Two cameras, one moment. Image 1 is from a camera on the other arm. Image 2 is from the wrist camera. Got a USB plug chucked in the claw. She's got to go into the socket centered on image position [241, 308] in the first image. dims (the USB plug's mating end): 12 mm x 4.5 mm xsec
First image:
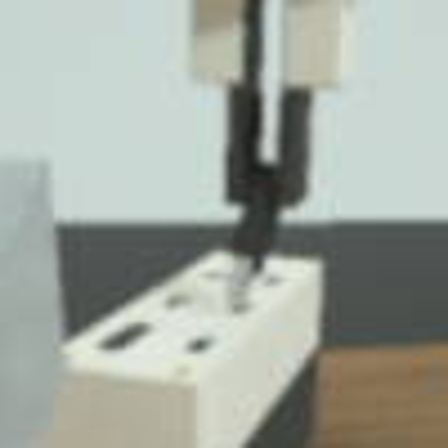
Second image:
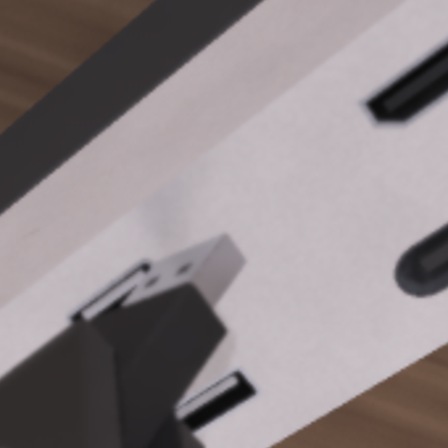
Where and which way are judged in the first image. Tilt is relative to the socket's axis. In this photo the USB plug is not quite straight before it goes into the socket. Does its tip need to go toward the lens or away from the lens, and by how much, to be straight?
Away from the lens, 30°

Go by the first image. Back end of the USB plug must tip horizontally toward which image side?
Left

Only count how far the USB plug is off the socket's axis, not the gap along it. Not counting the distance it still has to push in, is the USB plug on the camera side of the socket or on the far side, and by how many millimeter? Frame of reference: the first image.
On the camera side, 12 mm.

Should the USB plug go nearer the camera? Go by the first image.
No

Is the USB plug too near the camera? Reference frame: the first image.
Yes

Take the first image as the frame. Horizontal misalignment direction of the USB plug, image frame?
left

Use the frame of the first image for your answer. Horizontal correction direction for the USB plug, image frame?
right
